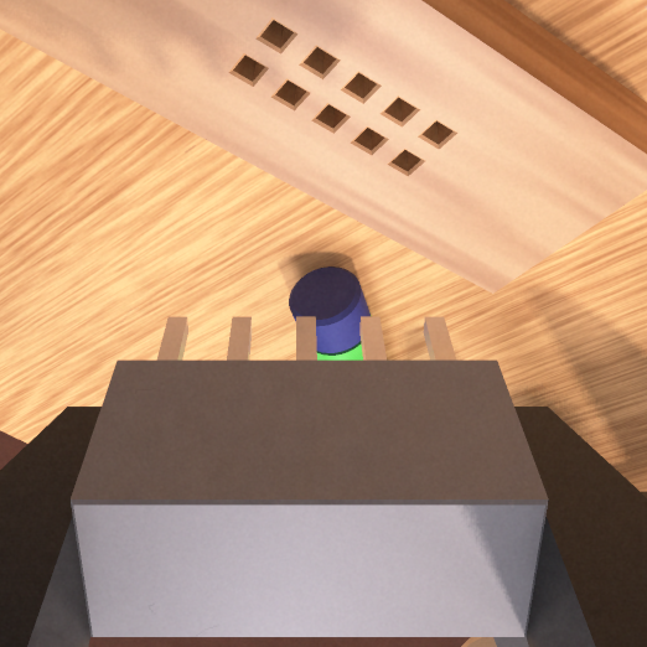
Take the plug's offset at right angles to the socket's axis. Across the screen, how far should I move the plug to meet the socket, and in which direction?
3.6 mm to the right
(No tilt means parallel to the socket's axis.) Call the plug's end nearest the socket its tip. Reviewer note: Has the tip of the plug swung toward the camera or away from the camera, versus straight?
The tip has swung 21.2° away from the camera.
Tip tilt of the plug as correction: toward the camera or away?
As correction, the tip should be tilted 21.2° toward the camera.
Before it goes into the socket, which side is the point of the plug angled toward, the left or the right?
It's angled toward the left.
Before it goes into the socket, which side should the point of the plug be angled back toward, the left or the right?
It should be angled back toward the right.
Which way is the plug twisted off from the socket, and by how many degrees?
Counterclockwise, 35.3°
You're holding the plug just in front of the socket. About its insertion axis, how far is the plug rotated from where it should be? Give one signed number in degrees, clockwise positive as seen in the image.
-35.3°
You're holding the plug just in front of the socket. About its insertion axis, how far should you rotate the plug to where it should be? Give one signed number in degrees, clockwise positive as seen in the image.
+35.3°
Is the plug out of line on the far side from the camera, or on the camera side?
On the far side from the camera, 4.4 mm.
